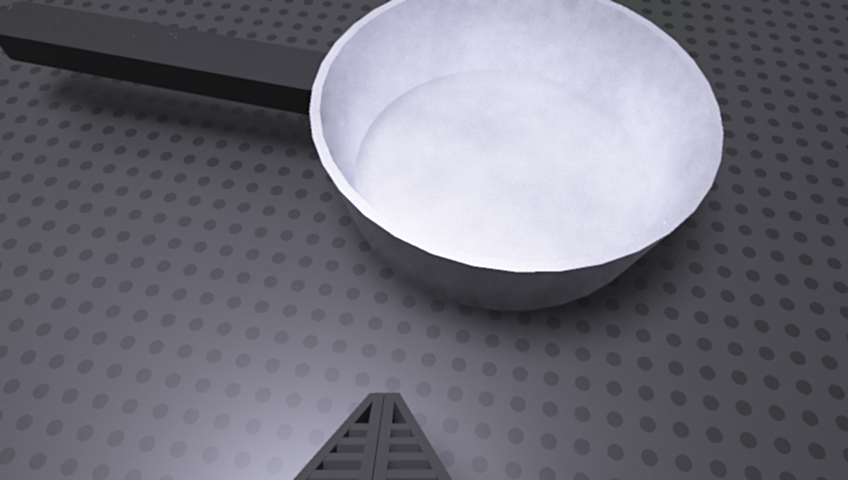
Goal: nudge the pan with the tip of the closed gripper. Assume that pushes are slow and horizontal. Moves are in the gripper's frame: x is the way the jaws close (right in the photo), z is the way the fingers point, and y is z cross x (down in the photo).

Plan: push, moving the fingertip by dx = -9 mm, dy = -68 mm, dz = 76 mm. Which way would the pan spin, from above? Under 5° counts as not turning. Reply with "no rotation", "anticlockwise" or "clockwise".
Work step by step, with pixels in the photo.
The push goes from (385, 412) to (368, 136).
In the photo, it goes mostly up.
The center of mass is at (476, 144). Projected to the push's height, it's at (480, 110).
The push's line passes left of the center of mass.
Pushing up, left of the center of mass, turns it clockwise.
Answer: clockwise

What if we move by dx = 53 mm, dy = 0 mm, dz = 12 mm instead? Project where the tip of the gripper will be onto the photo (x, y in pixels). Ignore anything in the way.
(568, 389)

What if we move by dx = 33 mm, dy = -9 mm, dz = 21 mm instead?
(496, 346)
